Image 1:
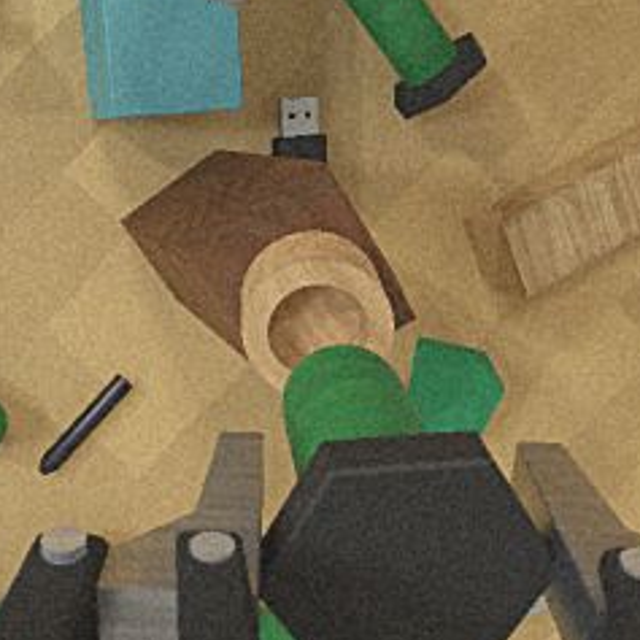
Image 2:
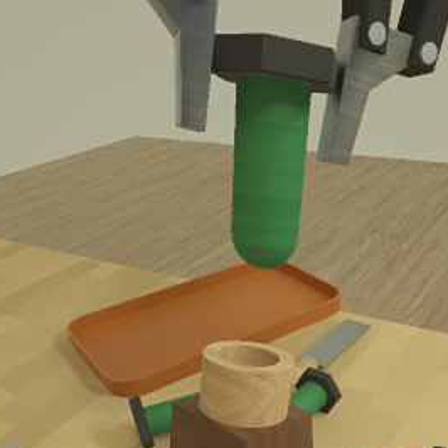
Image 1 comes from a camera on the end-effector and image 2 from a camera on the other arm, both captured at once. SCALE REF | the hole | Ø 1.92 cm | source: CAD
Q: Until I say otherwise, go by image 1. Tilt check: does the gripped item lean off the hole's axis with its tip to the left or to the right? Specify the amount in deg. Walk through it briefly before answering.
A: Tip at [333, 379]
50 mm back along its center line: [405, 570]
If it were straight, that would be at [378, 574]
The difference has a component of 26.6 px to the right
At about 9.02 px/mm, that's 26.6 / 9.02 = 2.9 mm
Its back end leans asin(2.9 / 50) = 3° that way, so its tip points to the left
Answer: 3° left
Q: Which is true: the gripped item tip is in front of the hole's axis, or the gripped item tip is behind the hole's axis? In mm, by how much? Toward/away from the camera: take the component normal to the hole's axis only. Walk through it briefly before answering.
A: Image 1: tip at [333, 379], hole at [317, 331]
Image 2: tip at [262, 267], hole at [249, 355]
Let g be the gap along the axis, d the offset away from image 1's camera, and s the offset to the right in image 1
s ≈ 0.9 mm
In image 1 it looks 8.1 mm out along the axis: 0.4 g + 0.92 d - 0.01 s = 8.1
In image 2 it looks 25.3 mm out along the axis: 0.95 g + 0.28 d - 0.17 s = 25.3
Solving: g = 27.8 mm, d = -3.3 mm
Answer: 3.3 mm in front
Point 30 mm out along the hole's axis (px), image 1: [333, 404]
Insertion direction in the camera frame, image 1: [0.02, -0.41, 0.91]
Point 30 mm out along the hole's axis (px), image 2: [260, 257]
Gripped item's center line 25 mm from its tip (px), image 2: [268, 171]
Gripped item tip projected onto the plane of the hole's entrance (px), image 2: [252, 359]
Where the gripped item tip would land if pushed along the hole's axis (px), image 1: [318, 314]
